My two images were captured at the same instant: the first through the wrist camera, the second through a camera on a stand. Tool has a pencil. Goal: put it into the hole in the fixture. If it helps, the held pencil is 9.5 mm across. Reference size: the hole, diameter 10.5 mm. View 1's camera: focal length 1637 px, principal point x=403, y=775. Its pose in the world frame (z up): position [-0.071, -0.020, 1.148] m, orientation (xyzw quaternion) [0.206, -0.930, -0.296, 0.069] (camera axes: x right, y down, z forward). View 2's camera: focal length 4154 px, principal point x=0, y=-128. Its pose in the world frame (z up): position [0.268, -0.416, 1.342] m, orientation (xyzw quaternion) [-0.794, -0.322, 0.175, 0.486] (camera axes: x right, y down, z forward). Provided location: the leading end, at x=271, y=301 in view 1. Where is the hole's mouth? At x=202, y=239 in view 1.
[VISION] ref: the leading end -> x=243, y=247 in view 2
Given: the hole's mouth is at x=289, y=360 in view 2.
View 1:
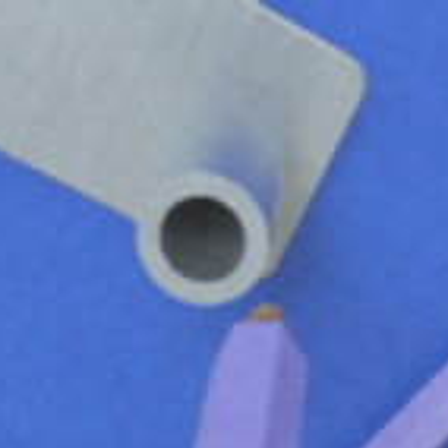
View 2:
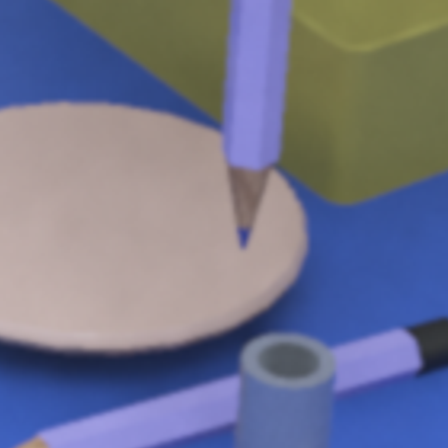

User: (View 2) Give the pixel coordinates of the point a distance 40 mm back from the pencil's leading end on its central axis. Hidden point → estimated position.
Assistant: x=258, y=37
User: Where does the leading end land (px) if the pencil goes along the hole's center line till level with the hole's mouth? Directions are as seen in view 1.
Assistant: x=281, y=245
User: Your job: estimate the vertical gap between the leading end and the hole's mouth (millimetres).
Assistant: 19.7 mm
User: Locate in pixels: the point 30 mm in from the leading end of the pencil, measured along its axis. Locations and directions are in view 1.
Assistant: x=252, y=409
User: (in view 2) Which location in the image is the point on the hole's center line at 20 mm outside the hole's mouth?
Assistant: x=297, y=259
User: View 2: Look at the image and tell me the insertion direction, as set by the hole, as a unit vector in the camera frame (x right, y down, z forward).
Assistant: [-0.04, 0.88, 0.47]
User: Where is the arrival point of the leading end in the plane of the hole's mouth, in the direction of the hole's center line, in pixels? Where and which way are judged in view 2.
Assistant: x=235, y=346
